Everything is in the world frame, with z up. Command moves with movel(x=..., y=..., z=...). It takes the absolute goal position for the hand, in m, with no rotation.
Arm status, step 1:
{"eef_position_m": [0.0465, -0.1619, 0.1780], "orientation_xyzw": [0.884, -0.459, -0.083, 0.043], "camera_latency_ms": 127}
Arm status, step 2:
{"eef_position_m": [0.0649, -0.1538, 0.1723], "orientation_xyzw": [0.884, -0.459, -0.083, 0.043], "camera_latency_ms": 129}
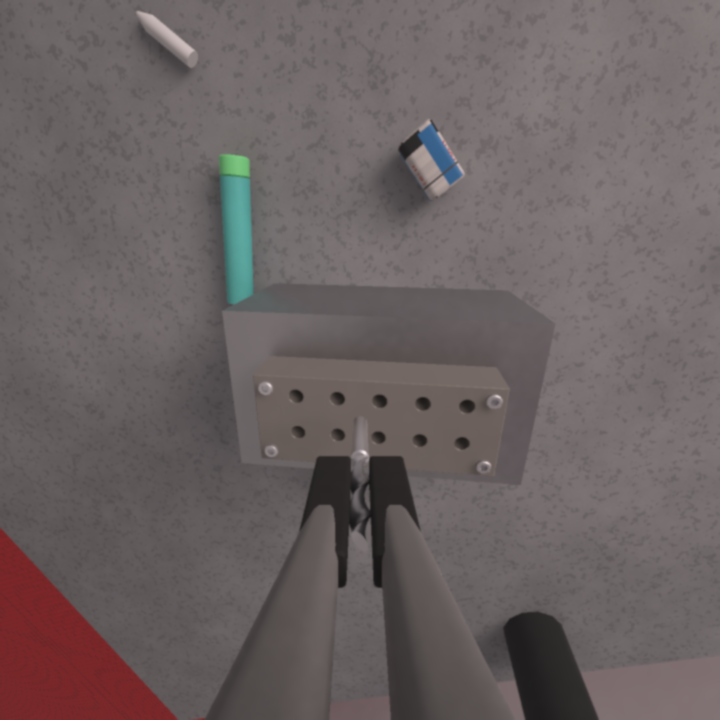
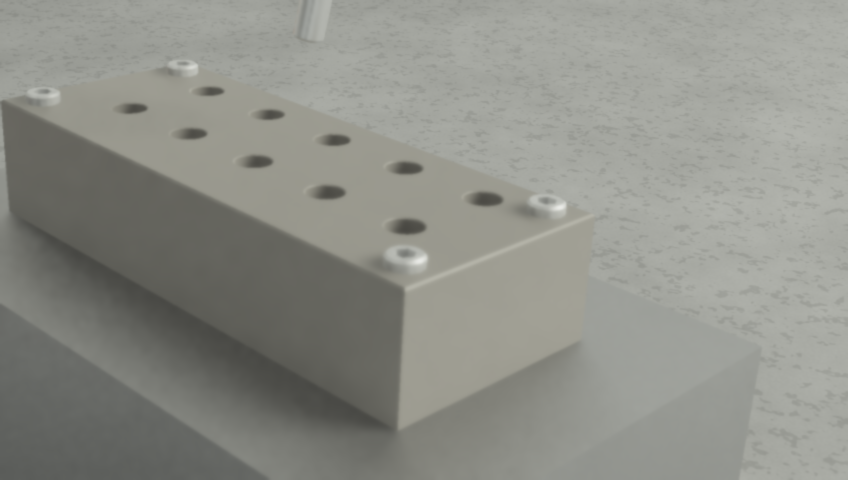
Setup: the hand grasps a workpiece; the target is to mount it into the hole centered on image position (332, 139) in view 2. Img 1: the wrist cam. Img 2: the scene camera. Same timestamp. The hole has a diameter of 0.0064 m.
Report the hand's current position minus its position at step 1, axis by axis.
[0.0184, 0.0081, -0.0057]
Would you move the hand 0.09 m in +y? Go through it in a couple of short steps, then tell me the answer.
Now at [0.0649, -0.1538, 0.1723]
Move by [0.0000, 0.0900, 0.0000]
x: 0.0649 + 0.0000 = 0.0649
y: -0.1538 + 0.0900 = -0.0638
z: 0.1723 + 0.0000 = 0.1723
Answer: movel(x=0.0649, y=-0.0638, z=0.1723)
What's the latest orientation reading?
[0.884, -0.459, -0.083, 0.043]
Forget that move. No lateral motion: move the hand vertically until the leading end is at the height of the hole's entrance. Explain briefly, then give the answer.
Now at [0.0649, -0.1538, 0.1723]
Move by [0.0000, 0.0000, -0.0167]
x: 0.0649 + 0.0000 = 0.0649
y: -0.1538 + 0.0000 = -0.1538
z: 0.1723 - 0.0167 = 0.1556
Answer: movel(x=0.0649, y=-0.1538, z=0.1556)
